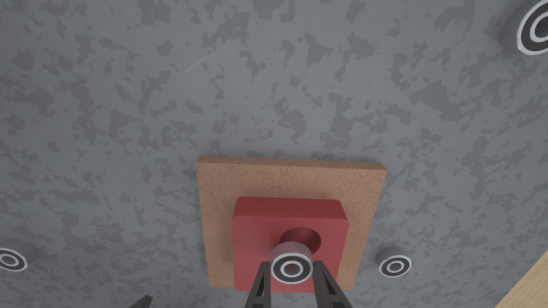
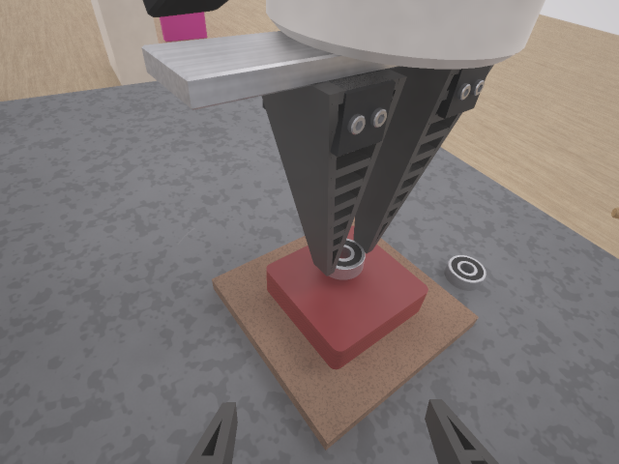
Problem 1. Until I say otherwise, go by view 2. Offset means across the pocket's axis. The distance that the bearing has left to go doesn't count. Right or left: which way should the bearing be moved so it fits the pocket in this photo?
left
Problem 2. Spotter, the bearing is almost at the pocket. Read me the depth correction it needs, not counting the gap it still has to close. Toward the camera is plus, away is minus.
-7 mm
